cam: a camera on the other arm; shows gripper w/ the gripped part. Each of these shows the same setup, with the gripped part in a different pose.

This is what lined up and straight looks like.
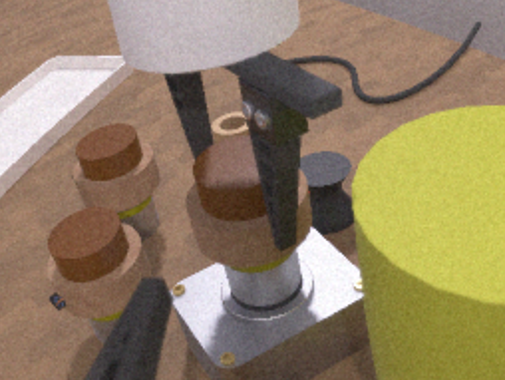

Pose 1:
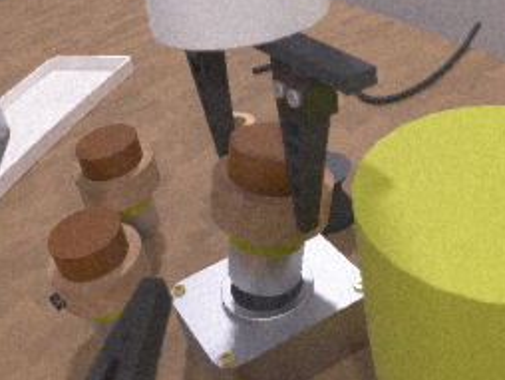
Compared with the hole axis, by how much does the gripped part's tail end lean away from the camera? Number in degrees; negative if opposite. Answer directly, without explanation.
5

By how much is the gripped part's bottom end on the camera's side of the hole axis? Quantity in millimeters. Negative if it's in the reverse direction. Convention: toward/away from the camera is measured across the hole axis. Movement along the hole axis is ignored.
0

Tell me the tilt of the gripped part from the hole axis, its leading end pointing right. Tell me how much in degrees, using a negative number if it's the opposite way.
-14
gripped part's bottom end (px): [264, 274]
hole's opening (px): [266, 284]
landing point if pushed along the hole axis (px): [266, 284]

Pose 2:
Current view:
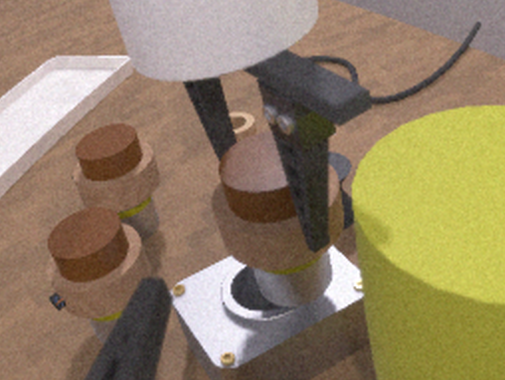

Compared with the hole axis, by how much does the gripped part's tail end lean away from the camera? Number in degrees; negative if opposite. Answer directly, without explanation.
-2

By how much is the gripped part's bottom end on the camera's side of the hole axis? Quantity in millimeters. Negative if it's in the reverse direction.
8

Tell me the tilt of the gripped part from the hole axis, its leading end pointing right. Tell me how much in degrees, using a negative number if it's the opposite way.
2
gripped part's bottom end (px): [295, 279]
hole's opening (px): [266, 284]
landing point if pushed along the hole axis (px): [298, 291]

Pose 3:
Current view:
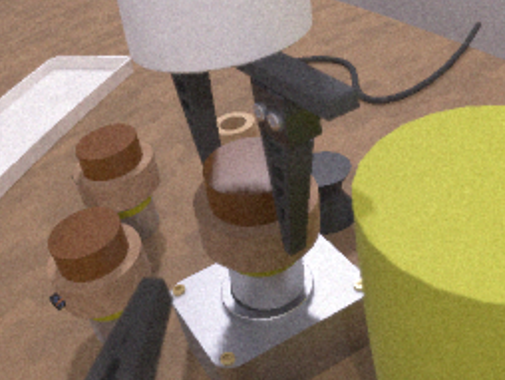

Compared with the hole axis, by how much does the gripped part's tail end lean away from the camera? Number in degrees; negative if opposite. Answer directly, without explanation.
-3

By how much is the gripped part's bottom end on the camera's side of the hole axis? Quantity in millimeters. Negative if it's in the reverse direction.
3

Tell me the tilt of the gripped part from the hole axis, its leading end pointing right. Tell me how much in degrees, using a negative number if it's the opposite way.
-3
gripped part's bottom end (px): [268, 282]
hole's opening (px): [266, 284]
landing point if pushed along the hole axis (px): [269, 288]

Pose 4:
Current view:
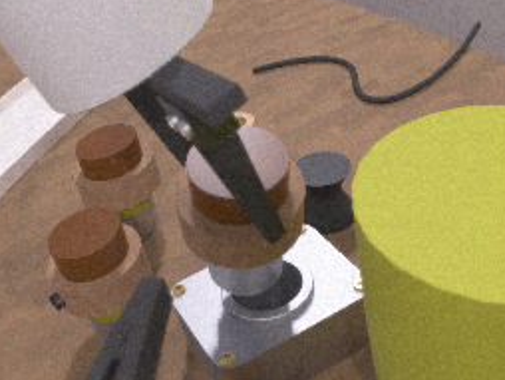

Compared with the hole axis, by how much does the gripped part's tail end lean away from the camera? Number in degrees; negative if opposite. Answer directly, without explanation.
-12

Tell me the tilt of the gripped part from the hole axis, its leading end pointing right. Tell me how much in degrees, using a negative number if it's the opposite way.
-5
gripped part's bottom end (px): [246, 266]
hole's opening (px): [266, 284]
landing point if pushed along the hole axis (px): [251, 287]

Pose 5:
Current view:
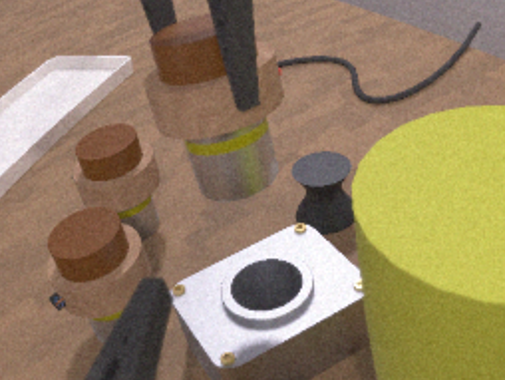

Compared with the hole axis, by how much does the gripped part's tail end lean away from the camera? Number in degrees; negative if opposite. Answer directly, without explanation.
7

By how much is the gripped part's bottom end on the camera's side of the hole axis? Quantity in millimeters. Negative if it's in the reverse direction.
-4

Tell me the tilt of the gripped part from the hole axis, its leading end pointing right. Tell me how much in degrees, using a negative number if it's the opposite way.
3
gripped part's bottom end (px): [239, 180]
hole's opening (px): [266, 284]
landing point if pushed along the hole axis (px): [261, 279]

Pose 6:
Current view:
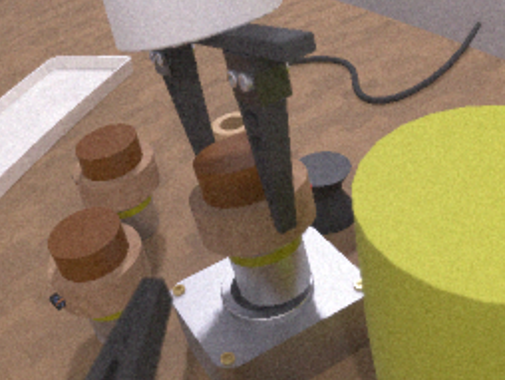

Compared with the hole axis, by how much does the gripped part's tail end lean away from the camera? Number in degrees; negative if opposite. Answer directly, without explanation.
10

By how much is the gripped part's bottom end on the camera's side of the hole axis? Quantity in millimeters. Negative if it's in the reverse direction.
5

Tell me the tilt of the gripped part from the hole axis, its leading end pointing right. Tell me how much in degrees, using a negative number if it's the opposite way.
4
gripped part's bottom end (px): [276, 283]
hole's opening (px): [266, 284]
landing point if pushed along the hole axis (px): [277, 289]

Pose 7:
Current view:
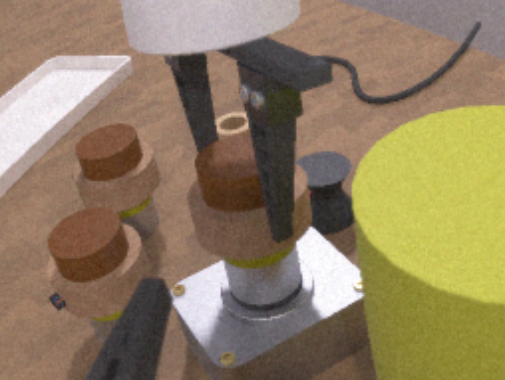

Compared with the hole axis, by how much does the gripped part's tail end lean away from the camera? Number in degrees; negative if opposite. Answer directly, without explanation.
5

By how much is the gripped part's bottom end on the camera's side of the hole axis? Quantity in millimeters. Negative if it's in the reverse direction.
0

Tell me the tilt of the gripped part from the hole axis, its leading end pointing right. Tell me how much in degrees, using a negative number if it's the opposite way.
-1
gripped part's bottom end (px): [265, 281]
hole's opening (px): [266, 284]
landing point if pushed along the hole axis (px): [266, 284]
